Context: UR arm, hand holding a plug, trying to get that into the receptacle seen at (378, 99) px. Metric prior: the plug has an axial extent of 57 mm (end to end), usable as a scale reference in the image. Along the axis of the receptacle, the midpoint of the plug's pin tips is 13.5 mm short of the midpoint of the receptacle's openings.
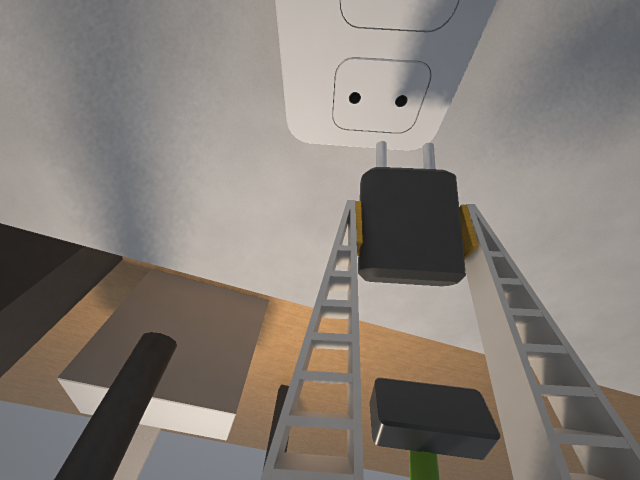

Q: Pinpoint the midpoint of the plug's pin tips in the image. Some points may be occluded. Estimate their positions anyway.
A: x=404, y=144
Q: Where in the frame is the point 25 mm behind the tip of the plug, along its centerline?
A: x=406, y=199
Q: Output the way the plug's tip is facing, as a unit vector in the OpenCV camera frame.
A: [0.07, -0.95, 0.29]
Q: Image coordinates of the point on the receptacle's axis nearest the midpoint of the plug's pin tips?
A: x=379, y=118
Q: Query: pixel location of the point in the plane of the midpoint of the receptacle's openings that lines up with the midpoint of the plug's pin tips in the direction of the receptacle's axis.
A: x=401, y=125
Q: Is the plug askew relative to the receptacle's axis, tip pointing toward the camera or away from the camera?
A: Toward
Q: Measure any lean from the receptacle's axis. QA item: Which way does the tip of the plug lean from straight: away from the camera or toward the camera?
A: The tip leans 16° toward the camera.
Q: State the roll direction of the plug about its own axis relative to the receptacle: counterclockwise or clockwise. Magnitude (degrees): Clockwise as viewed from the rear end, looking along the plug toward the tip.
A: Counterclockwise, 1°
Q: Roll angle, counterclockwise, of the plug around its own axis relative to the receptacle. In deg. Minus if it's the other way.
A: 1
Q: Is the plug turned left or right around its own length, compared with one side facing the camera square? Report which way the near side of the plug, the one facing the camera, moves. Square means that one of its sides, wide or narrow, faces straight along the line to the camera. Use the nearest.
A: Right
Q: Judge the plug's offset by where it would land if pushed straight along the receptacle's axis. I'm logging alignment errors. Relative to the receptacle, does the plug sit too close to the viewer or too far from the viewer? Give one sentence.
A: It sits too far from the viewer.
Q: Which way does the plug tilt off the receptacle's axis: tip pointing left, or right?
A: Right
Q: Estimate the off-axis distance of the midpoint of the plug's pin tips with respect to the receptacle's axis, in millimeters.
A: 16.3 mm
